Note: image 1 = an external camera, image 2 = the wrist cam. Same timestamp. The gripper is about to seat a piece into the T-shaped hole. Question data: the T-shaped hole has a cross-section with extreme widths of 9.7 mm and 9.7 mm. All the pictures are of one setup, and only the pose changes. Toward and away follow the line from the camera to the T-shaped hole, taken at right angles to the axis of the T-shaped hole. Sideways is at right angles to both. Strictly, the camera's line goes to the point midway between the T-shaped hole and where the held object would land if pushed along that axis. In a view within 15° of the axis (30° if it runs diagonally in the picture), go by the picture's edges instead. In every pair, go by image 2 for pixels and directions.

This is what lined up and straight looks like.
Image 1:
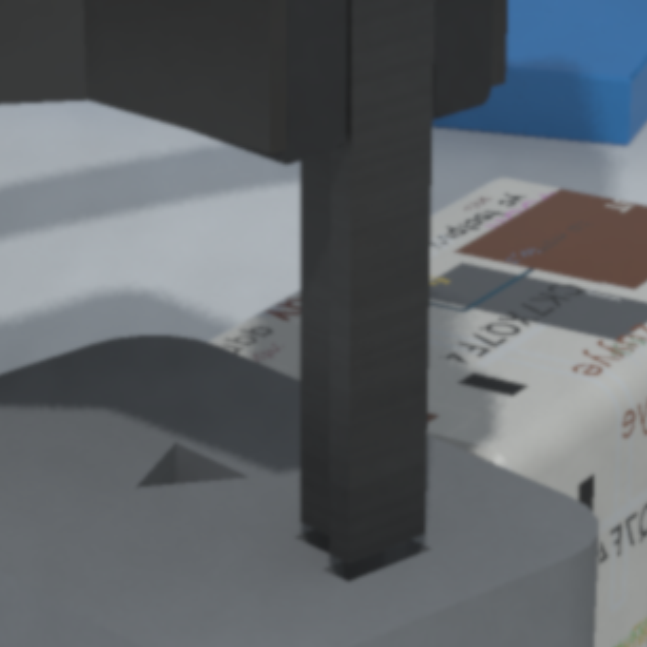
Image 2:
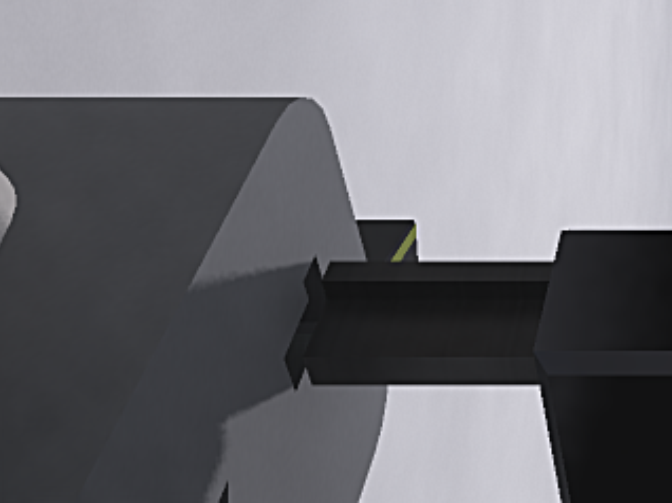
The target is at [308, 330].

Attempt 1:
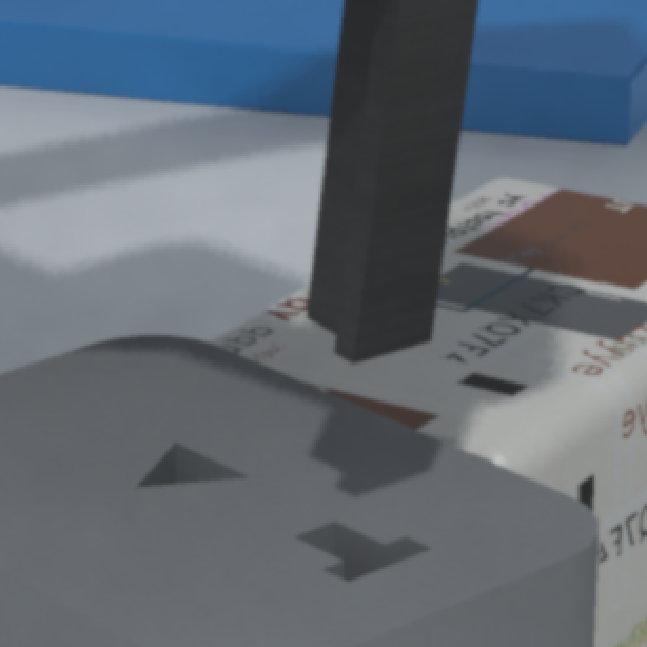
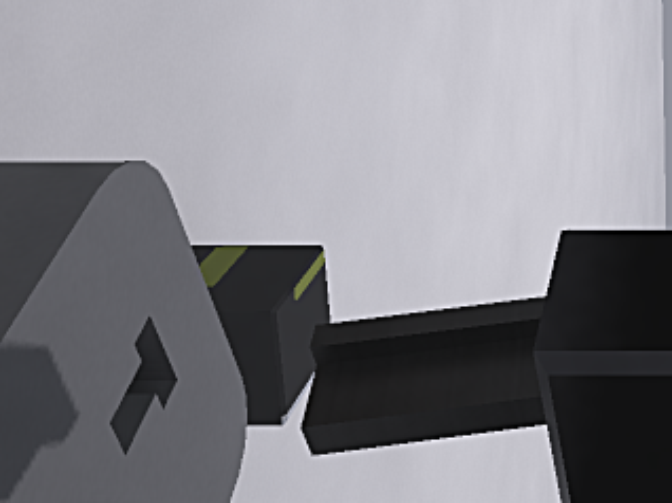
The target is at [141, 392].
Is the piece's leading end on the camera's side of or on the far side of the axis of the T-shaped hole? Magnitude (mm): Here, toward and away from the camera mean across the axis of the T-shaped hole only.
Camera's side, 4 mm
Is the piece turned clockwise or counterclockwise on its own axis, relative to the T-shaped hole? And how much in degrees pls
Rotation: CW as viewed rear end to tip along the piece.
Clockwise, 1 degree
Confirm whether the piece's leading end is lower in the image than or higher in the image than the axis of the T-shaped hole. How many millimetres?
Lower, 1 mm
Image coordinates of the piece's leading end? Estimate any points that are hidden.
[317, 398]

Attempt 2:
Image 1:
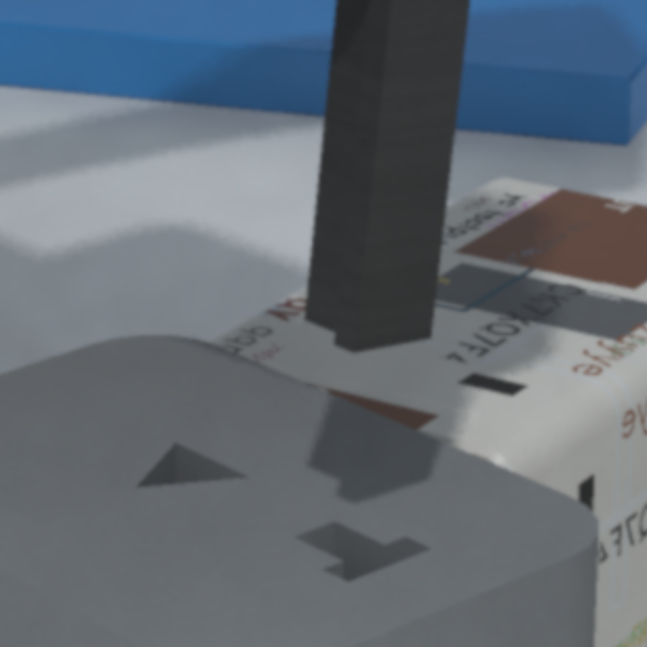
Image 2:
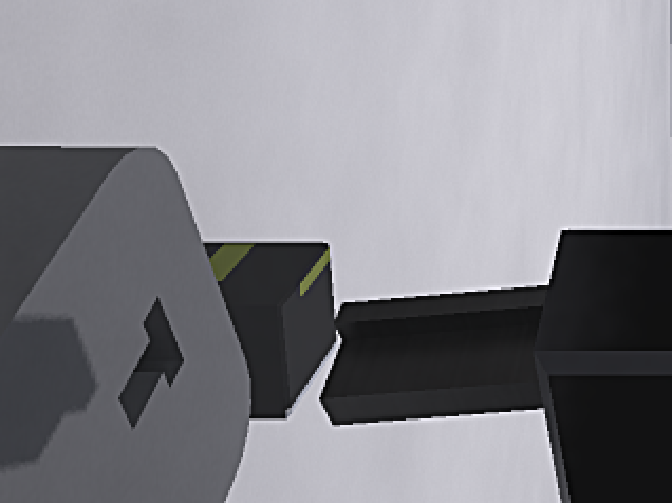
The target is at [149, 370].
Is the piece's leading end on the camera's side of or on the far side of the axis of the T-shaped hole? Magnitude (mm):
Camera's side, 2 mm
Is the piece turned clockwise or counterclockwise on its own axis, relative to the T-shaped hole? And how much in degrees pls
0 degrees
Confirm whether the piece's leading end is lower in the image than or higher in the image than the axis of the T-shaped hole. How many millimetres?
0 mm
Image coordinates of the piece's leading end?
[341, 371]

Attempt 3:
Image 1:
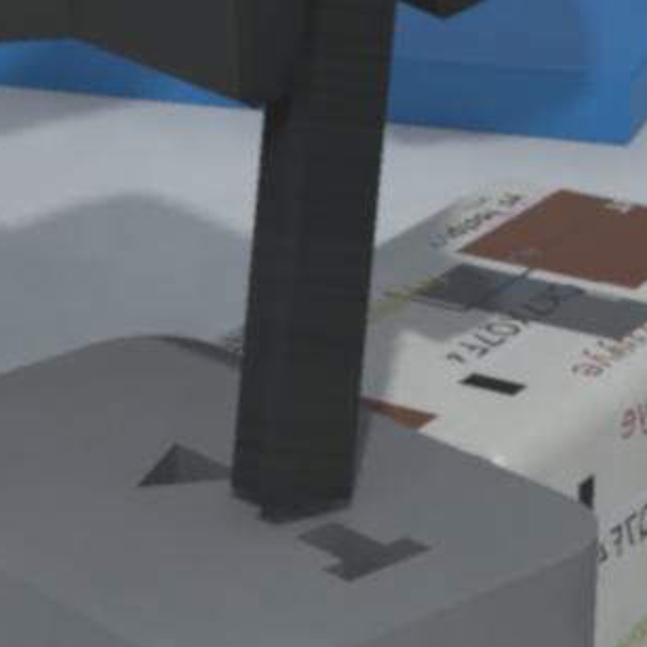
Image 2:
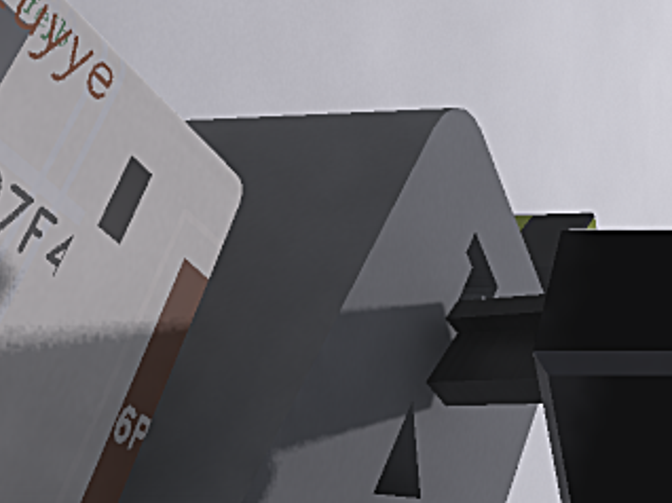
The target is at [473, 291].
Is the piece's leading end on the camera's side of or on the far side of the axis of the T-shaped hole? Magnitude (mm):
Camera's side, 6 mm
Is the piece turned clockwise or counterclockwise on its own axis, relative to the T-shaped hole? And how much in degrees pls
Clockwise, 1 degree
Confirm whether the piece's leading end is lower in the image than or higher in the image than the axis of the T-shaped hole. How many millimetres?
Lower, 7 mm
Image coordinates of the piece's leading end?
[457, 360]

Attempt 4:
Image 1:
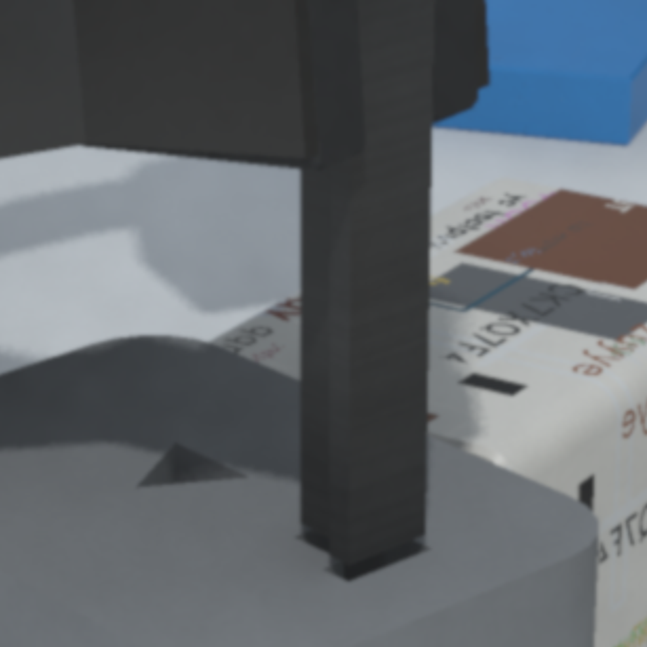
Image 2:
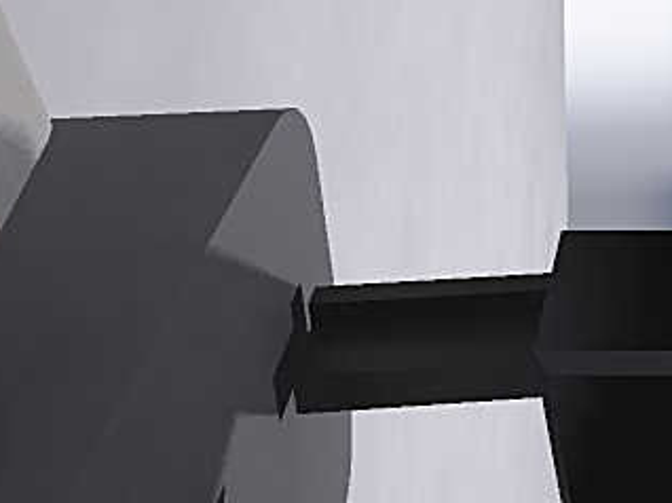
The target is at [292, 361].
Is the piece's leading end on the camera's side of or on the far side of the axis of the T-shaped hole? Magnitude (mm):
0 mm
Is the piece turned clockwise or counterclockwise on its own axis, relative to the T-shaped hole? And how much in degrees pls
0 degrees
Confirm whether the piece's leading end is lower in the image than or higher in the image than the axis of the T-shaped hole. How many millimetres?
0 mm
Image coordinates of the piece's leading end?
[307, 360]
